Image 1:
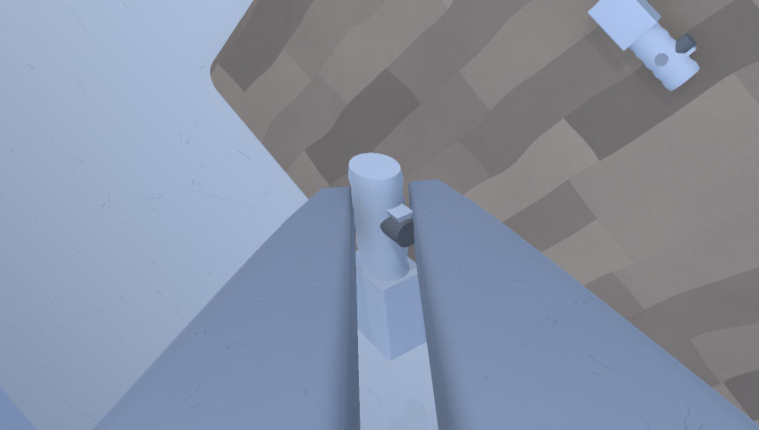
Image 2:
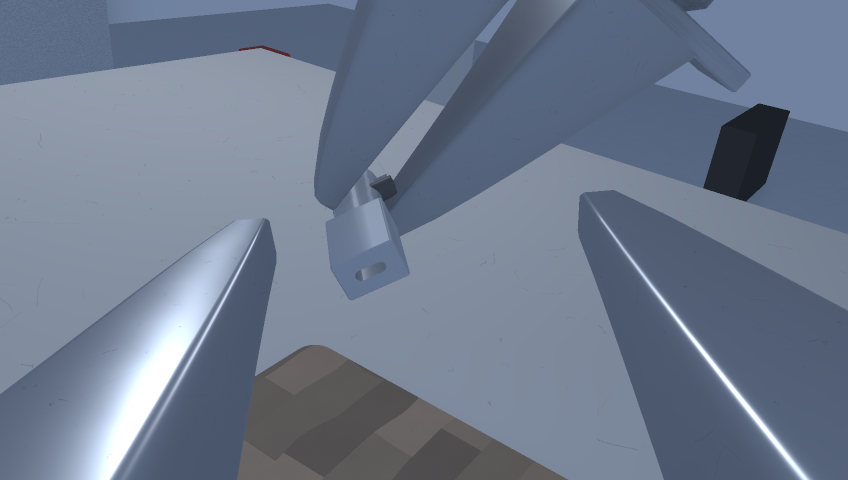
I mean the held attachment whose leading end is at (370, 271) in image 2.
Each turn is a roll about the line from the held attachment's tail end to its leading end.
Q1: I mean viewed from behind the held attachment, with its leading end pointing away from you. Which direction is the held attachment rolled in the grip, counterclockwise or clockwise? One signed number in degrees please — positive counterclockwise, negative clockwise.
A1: 30
